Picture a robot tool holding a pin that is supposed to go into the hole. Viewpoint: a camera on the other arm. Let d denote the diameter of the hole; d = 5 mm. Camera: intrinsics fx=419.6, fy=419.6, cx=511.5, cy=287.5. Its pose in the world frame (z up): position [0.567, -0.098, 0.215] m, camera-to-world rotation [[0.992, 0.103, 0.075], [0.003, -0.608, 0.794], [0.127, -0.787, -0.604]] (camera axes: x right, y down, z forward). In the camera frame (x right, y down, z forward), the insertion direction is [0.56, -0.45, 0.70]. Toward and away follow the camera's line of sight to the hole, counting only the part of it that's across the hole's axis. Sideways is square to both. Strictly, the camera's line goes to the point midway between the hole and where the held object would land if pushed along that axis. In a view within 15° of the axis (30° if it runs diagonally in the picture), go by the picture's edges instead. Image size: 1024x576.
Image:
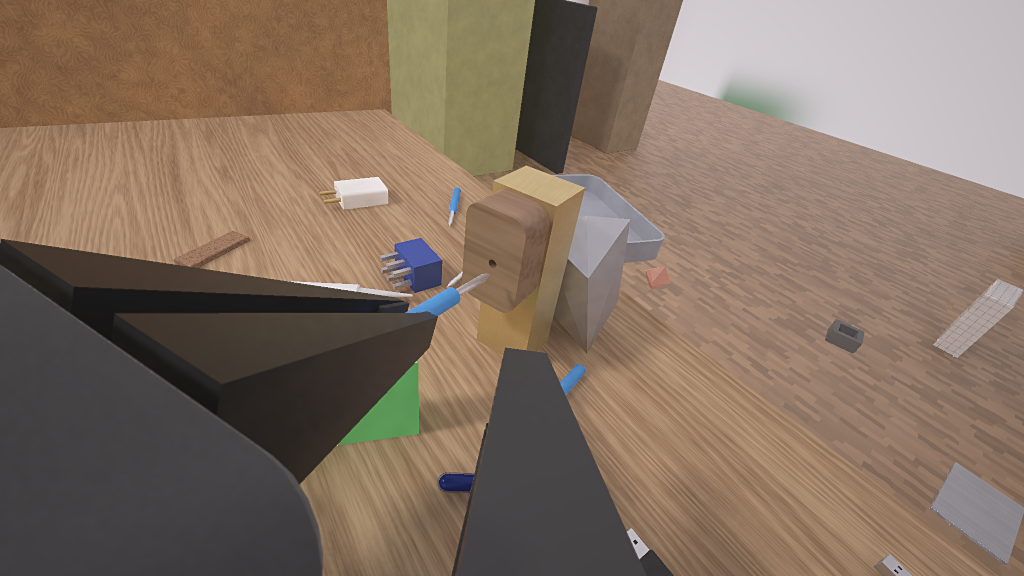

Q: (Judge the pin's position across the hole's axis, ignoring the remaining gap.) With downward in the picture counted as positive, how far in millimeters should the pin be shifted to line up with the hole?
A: -3.5 mm
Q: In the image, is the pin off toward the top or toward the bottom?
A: Bottom
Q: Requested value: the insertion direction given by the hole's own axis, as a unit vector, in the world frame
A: [0.56, 0.83, 0.00]
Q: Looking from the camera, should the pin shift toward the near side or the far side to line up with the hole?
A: Far side
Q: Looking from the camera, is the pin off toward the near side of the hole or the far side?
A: Near side
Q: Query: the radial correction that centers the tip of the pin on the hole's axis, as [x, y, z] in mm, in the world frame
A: [-3.5, 2.3, 0.3]
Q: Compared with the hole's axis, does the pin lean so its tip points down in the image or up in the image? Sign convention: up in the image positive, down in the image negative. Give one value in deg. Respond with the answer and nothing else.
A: -3
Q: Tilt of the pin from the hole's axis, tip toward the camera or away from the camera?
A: away
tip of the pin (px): (489, 273)
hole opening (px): (492, 263)
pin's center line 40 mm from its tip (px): (441, 302)
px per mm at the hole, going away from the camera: 1.3
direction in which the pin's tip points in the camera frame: [0.49, -0.35, 0.80]
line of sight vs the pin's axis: 38°
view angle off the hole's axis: 46°
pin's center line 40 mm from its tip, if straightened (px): (437, 311)
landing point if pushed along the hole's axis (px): (498, 267)
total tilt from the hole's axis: 9°
